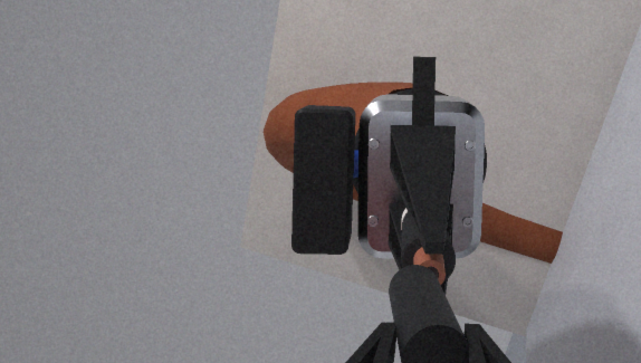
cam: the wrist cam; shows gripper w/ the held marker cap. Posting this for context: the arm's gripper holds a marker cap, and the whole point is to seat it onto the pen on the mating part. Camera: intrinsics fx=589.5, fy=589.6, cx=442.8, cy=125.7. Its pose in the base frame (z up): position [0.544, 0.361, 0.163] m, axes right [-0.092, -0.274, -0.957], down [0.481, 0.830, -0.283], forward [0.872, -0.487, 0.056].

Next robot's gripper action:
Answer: Tilt the marker cap's back end 5° to the left, pivoting on its leading end. Move the marker cap 4 mm to the right. Then push it straight on.
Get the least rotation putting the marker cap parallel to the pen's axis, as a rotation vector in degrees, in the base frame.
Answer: [3, 4, -1]
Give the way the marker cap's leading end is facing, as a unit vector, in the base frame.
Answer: [0.86, -0.47, 0.21]
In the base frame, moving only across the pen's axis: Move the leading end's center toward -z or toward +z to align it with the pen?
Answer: -z
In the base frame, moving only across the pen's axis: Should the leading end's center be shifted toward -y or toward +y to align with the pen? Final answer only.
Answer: -y
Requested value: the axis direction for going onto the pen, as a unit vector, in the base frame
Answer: [0.86, -0.50, 0.13]
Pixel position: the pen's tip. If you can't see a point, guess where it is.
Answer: (432, 285)
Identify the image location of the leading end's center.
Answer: (414, 289)
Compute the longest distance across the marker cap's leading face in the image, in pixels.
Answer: 52
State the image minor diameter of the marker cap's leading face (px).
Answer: 49
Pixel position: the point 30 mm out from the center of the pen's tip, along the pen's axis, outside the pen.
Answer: (440, 336)
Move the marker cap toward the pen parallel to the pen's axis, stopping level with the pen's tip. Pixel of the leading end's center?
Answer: (414, 285)
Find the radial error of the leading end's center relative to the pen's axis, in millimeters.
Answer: 4
